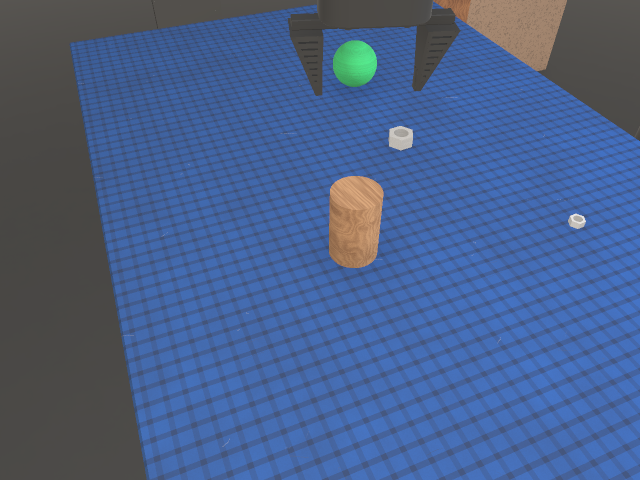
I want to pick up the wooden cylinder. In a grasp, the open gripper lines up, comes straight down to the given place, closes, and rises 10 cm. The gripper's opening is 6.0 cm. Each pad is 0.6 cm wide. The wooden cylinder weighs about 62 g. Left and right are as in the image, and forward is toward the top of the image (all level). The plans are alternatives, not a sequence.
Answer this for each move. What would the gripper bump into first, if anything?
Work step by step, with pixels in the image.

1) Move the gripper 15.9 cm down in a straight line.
Path of the gripper's tip: (367, 90) to (356, 259)
Height above the table: 17.4 cm to 1.4 cm
After 15.0 cm, the body of the gripper hits the wooden cylinder at (369, 208).
Answer: The wooden cylinder

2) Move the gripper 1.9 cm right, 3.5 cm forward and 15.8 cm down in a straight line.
Path of the gripper's tip: (367, 90) to (375, 230)
Height above the table: 17.4 cm to 1.6 cm
After 11.0 cm, a finger hits the wooden cylinder at (337, 198).
Answer: The wooden cylinder

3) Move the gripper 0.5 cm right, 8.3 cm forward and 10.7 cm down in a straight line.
Path of the gripper's tip: (367, 90) to (359, 152)
Height above the table: 17.4 cm to 6.7 cm
Nothing is in the way.
Answer: Nothing

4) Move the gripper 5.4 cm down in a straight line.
Path of the gripper's tip: (367, 90) to (363, 159)
Height above the table: 17.4 cm to 11.9 cm
Nothing is in the way.
Answer: Nothing

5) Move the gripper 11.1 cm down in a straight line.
Path of the gripper's tip: (367, 90) to (358, 217)
Height above the table: 17.4 cm to 6.2 cm
Nothing is in the way.
Answer: Nothing
